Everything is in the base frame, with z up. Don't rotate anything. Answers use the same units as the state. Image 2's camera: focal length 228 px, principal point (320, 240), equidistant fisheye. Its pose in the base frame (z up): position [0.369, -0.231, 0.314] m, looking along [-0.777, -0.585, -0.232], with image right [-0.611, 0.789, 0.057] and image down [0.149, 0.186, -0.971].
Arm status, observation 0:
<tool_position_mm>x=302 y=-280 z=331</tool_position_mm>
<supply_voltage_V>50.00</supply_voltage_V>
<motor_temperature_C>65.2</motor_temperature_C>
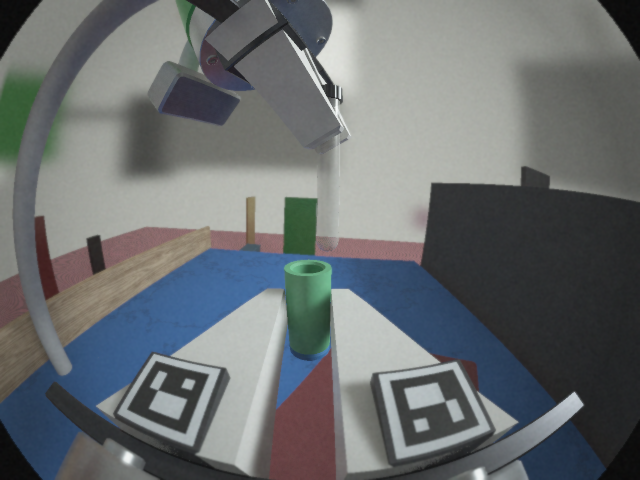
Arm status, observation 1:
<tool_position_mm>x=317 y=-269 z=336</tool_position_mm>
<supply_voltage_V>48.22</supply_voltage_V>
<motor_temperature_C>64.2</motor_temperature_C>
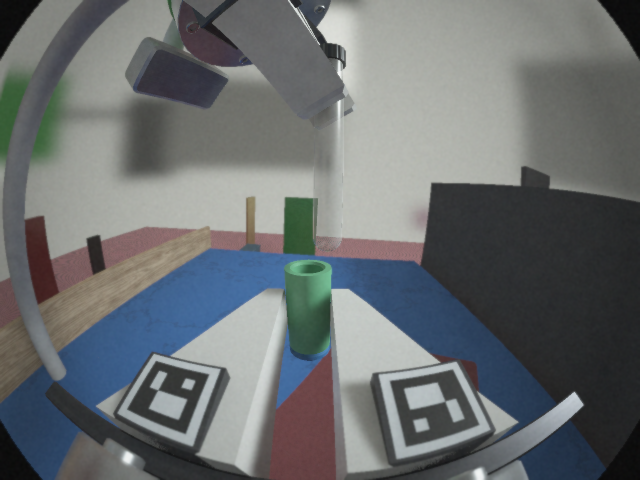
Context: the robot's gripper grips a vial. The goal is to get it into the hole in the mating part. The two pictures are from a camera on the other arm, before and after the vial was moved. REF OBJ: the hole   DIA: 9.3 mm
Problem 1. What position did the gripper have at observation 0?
x=302 y=-280 z=331
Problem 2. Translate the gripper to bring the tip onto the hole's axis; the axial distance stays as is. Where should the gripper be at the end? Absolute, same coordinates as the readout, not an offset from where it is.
x=319 y=-275 z=336
